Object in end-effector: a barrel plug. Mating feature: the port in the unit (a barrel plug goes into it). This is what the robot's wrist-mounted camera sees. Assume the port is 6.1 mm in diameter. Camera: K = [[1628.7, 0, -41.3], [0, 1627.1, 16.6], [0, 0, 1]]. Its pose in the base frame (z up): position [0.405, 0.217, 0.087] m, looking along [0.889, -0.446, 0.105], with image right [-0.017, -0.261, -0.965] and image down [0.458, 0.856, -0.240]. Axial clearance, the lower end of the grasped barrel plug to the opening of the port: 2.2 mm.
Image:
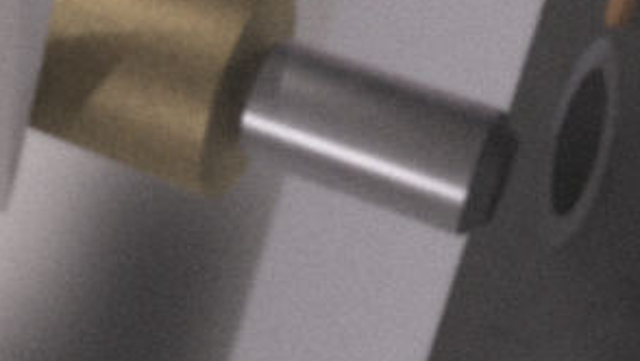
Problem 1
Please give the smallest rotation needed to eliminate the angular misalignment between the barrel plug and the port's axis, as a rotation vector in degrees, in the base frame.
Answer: [-14, -16, 0]

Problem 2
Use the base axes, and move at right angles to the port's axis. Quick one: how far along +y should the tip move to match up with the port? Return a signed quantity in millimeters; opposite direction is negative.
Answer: -1.4

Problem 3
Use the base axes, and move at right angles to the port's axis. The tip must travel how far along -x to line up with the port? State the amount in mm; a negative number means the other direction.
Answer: 2.1

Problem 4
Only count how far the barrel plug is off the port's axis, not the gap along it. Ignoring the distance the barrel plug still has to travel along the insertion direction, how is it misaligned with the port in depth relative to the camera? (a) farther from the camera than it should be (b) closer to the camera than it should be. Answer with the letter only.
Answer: a

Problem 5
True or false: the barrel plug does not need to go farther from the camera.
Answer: True

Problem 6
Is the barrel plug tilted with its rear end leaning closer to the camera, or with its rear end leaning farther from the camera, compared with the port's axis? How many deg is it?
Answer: Farther, 20.1°

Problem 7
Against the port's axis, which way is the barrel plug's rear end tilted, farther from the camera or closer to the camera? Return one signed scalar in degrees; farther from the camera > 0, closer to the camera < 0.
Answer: 20.1

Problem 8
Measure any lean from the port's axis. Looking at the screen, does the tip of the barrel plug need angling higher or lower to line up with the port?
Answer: Higher

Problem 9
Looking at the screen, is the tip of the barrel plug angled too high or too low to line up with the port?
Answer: Too low

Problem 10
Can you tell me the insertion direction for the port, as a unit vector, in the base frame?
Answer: [0.00, 0.00, -1.00]

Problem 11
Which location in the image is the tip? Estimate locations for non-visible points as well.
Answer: (502, 180)

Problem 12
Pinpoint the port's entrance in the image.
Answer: (578, 142)

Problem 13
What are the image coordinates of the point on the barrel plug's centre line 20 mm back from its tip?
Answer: (68, 28)

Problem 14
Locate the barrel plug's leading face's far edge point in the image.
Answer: (507, 182)

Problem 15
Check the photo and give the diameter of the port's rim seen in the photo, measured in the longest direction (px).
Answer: 155 px

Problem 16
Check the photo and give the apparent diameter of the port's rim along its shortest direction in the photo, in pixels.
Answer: 43 px

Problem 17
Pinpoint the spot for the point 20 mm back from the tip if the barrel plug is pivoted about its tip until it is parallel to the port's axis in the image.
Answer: (21, 60)

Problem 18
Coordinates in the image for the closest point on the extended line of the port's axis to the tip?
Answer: (522, 128)

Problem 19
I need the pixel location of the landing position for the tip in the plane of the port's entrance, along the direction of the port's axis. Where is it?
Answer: (557, 194)
